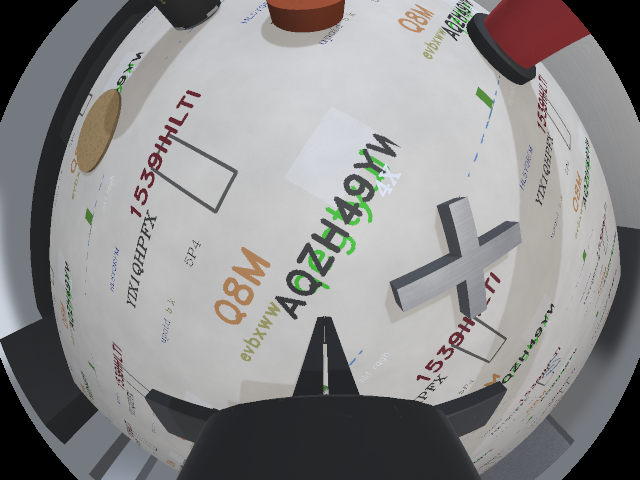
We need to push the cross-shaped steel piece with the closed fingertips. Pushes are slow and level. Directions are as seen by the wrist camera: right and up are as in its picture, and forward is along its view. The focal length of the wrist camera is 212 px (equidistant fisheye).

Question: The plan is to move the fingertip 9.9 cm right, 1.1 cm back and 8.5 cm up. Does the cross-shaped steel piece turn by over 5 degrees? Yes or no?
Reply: Yes

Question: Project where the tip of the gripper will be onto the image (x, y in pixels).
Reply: [471, 186]
